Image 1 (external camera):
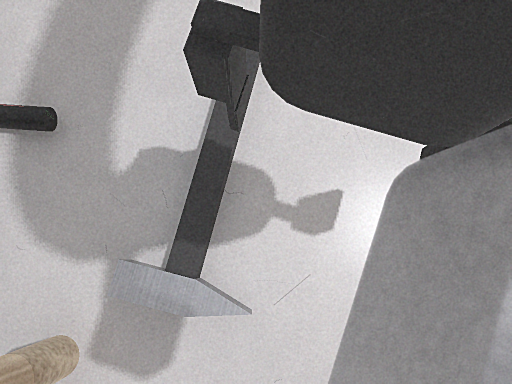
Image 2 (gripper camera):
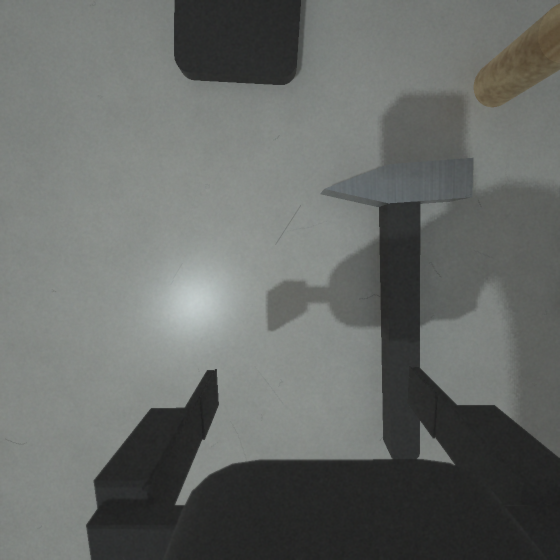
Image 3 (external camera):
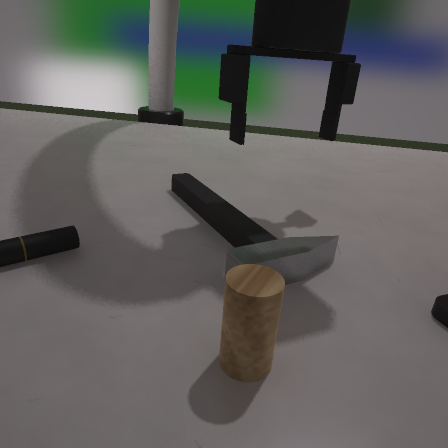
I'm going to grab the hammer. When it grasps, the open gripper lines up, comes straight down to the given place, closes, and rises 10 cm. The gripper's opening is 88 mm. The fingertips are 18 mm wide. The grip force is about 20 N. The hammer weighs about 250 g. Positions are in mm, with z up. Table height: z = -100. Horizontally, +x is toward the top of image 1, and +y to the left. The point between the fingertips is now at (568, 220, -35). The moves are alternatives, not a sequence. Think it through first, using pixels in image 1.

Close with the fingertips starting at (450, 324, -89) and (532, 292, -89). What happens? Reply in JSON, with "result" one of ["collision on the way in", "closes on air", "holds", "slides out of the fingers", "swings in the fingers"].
Open fingertips: (137, 366) and (198, 224)
Their height above the table: 11 mm
Way in: a finger hits the hammer at (210, 227).
Answer: {"result": "collision on the way in"}

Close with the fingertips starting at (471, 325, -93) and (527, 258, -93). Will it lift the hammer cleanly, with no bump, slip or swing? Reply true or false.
Open fingertips: (139, 328) and (253, 233)
Their height above the table: 7 mm
Way in: clear.
The fingers overlap it by 14 mm from their tips.
Width at the pads: 38 mm
Once gripped, the pads press on it about 10° from head-on.
Weight: about 250 g
Center of mass: (178, 272), 10 mm horizontally from the middle of where it's gripped
The pads can hold that.
Answer: true

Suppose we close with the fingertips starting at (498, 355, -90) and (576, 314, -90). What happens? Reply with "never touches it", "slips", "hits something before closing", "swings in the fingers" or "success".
Open fingertips: (90, 280) and (166, 157)
Their height above the table: 10 mm
Way in: clear.
Between the pads: nothing. They close 3 mm to the side of it.
Answer: never touches it

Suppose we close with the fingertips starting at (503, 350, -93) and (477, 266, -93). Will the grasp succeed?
Open fingertips: (103, 272) and (239, 316)
Their height above the table: 7 mm
Way in: a finger hits the hammer at (240, 314).
Answer: No
